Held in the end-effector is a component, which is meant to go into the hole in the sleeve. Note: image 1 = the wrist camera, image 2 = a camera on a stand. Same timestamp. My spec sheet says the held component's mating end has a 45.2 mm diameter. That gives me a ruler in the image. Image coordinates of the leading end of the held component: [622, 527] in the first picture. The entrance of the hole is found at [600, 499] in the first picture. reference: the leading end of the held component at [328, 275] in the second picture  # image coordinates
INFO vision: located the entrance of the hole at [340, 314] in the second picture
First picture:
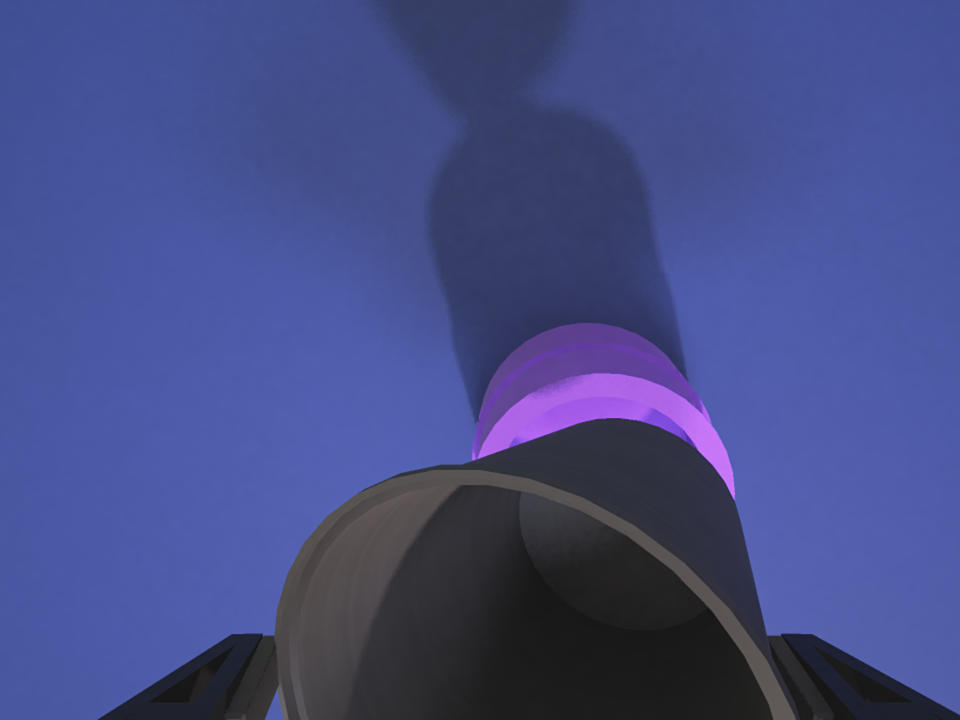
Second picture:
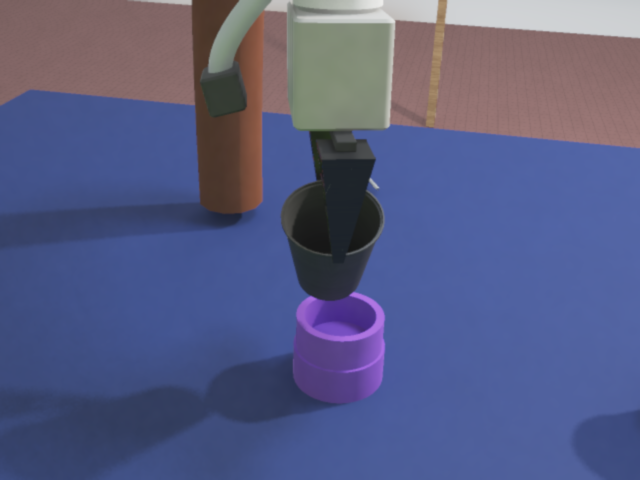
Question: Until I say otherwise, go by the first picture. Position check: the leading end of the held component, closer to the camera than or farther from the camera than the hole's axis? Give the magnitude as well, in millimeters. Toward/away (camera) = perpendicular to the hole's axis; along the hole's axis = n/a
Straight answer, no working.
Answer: closer, 9.1 mm

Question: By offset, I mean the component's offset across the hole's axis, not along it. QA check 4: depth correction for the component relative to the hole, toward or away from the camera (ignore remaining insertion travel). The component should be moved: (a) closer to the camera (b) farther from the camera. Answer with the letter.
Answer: b

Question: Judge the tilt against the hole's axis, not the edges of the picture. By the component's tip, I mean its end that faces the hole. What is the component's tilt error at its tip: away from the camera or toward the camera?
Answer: The tip is off by 6° away from the camera.

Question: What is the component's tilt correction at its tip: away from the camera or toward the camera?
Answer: The tip needs 6° toward the camera.

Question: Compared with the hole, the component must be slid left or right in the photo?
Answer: Left
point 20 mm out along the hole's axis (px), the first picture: [608, 537]
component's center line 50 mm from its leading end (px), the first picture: [536, 676]
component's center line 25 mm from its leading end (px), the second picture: [330, 253]
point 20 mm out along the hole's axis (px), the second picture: [341, 291]
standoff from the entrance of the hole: 33.7 mm
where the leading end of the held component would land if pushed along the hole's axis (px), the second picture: [327, 314]
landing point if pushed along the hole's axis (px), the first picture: [605, 463]

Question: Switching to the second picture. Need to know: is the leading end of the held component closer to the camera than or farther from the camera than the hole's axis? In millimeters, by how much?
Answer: closer, 0.4 mm

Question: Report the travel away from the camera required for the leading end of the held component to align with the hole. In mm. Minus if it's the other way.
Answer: +0.4

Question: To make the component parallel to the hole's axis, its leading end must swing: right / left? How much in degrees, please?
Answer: right, 1 degree

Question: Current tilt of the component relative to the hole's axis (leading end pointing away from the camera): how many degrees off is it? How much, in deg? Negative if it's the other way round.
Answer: +20

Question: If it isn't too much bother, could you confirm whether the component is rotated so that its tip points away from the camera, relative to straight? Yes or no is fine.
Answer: Yes
